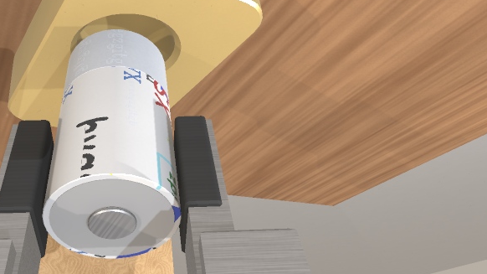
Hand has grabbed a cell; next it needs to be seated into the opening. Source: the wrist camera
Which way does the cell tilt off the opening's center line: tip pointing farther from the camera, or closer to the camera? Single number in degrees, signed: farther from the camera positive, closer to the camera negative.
19
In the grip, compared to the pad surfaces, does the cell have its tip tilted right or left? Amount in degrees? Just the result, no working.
0°
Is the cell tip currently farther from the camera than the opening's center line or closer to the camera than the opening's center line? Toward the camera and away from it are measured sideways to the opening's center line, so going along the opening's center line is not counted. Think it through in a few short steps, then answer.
Tip at (116, 70), opening at (126, 51)
Gap along the axis ≈ 6.4 mm
Pushed straight in, it lands at (116, 55)
Its miss has a component of 4.1 px farther from the camera
Scale that way ≈ 1.77 px/mm
Offset = 4.1 / 1.77 = 2.3 mm
=> Farther
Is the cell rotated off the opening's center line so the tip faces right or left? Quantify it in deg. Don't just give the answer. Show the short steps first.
Tip at (116, 70)
50 mm back along its center line: (113, 184)
If it were straight, that would be at (119, 214)
The difference has a component of 4.8 px left
At about 3.72 px/mm, that's 4.8 / 3.72 = 1.3 mm
Its back end leans asin(1.3 / 50) = 1° that way, so its tip points right
=> 1° right
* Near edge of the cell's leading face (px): (115, 28)
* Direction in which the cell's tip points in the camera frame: [-0.04, -0.62, 0.78]
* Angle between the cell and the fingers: 0°
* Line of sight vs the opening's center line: 52°
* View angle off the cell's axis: 36°
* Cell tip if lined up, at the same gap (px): (126, 66)
